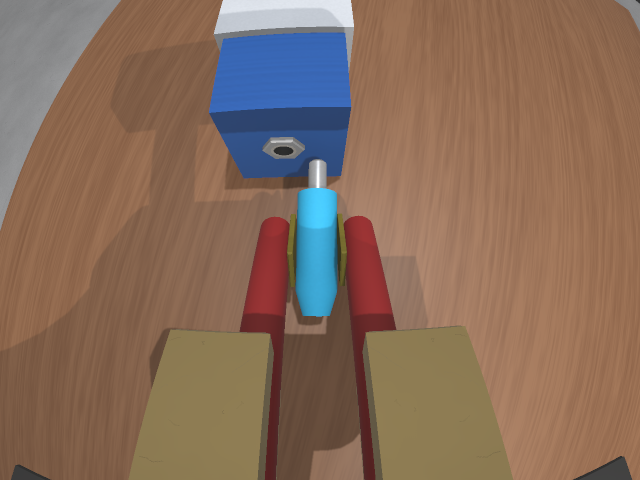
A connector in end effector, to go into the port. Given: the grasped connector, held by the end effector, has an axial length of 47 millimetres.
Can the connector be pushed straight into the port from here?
Not yet. Move the connector 11 mm left and 5 mm towards the camera. Then slide it straight in.
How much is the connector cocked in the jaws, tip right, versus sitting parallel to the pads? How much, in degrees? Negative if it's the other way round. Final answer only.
1
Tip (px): (317, 161)
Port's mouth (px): (283, 150)
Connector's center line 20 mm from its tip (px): (317, 223)
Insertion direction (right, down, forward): [-0.01, -0.98, 0.22]
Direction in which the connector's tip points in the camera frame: [0.01, -0.98, 0.19]
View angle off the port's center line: 62 degrees
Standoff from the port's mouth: 1 mm
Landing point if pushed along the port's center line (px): (317, 157)
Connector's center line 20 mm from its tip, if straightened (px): (318, 223)
